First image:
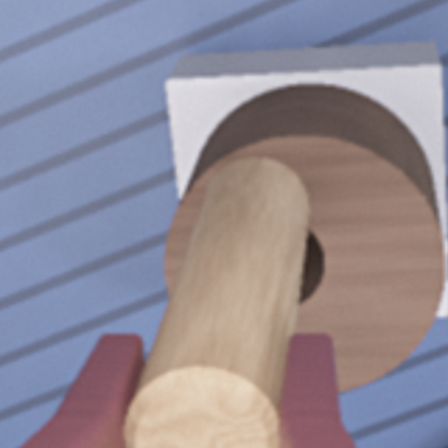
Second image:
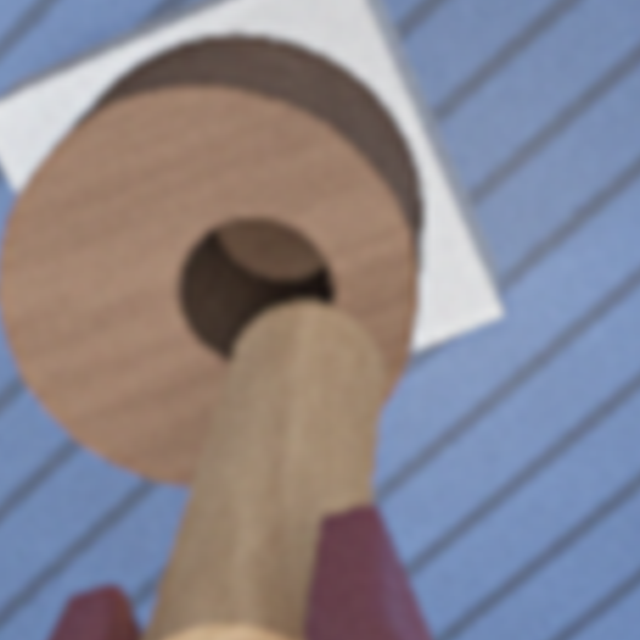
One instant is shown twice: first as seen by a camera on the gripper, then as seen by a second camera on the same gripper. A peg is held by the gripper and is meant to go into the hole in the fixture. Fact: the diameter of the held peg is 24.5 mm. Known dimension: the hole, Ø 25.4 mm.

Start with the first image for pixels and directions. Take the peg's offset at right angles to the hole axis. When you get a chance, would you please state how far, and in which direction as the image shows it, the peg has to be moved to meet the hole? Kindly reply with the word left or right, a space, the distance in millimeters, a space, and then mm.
right 6.3 mm
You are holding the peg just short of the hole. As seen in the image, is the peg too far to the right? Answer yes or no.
No
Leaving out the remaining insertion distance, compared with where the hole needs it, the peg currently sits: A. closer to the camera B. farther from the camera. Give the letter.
A
